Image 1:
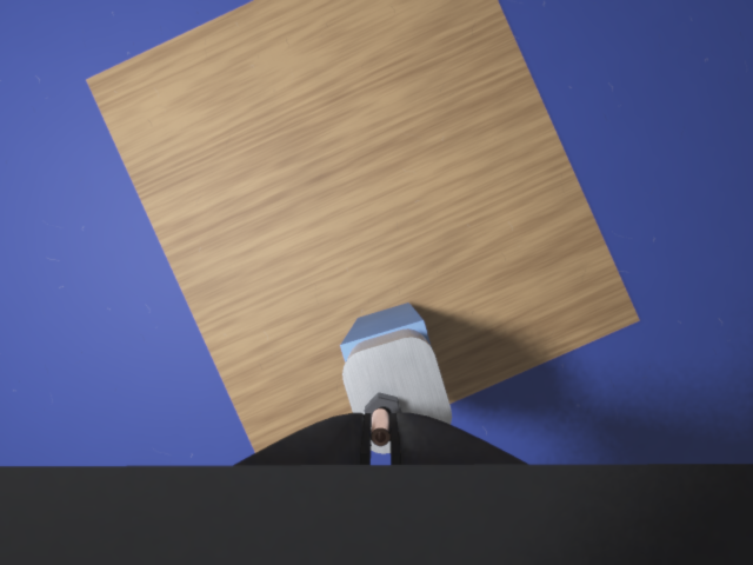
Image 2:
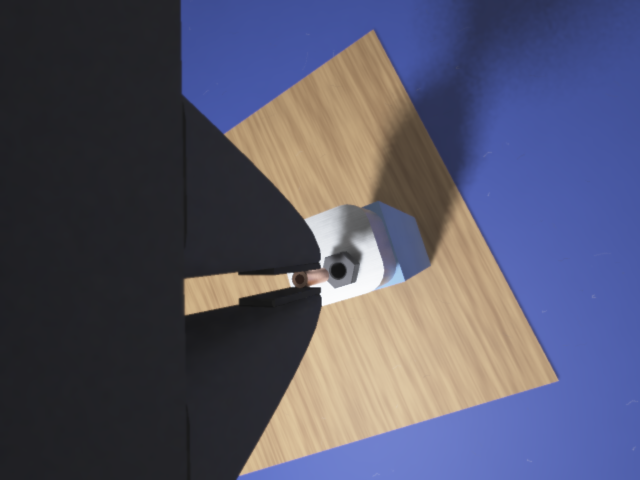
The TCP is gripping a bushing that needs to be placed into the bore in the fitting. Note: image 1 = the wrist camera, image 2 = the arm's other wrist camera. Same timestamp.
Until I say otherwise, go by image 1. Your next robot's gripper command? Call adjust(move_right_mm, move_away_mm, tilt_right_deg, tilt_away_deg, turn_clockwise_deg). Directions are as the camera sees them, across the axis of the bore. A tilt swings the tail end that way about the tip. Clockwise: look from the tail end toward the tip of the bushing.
adjust(1.2, 3.0, -1, 0, 0)
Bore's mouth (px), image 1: (383, 416)
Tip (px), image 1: (380, 417)
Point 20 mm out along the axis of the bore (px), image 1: (383, 434)
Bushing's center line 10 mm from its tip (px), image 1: (380, 426)
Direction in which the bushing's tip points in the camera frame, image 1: [0.01, -0.02, 1.00]
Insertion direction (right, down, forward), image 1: [0.02, -0.02, 1.00]
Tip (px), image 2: (321, 275)
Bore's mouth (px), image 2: (337, 270)
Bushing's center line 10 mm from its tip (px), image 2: (311, 277)
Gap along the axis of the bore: 10.6 mm
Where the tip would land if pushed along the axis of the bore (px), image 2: (331, 273)
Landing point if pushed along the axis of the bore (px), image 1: (380, 408)
